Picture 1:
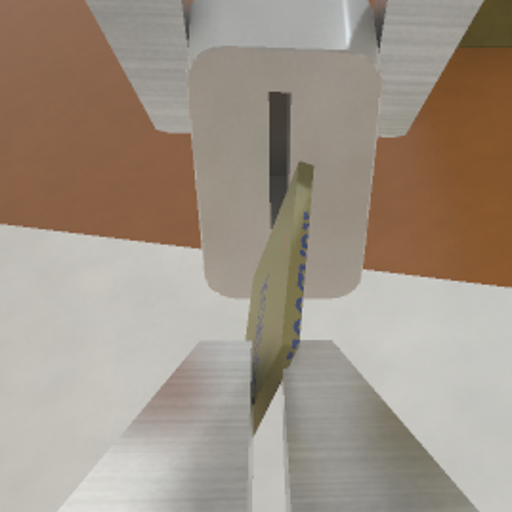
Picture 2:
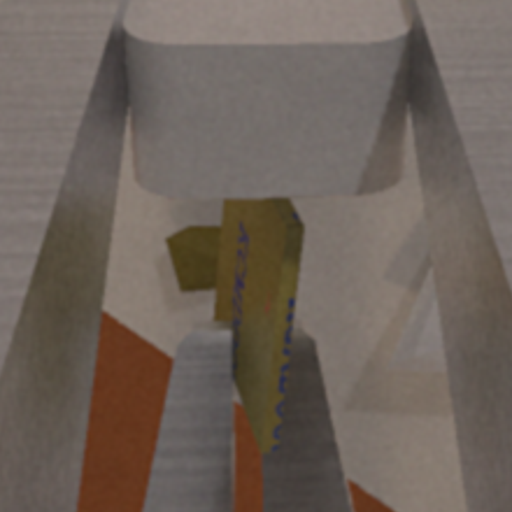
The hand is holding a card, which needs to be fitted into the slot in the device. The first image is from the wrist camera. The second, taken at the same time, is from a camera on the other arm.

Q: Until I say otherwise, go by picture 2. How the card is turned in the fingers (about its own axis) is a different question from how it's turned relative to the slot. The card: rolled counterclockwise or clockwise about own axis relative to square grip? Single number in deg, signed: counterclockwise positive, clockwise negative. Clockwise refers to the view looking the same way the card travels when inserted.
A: -16
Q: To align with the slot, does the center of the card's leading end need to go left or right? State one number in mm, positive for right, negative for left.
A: -0.1
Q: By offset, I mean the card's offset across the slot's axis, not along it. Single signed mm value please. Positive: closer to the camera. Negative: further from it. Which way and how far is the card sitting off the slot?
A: -3.0
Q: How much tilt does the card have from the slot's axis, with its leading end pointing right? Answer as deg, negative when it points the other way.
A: +6
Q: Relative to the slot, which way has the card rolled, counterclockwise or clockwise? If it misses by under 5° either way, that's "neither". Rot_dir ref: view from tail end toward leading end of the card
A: clockwise
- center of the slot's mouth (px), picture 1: (279, 165)
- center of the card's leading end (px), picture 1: (281, 224)
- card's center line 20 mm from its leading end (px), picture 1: (270, 329)
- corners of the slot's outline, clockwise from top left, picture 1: (268, 91), (291, 92), (289, 229), (270, 228)
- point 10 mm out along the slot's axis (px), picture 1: (281, 212)
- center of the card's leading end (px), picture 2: (264, 167)
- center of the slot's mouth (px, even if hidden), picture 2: (263, 108)
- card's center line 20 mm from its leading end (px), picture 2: (250, 308)
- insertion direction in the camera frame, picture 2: [0.03, -0.91, -0.41]
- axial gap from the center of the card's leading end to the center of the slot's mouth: 9.3 mm
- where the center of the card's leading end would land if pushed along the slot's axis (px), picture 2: (264, 96)
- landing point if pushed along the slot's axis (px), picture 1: (280, 181)
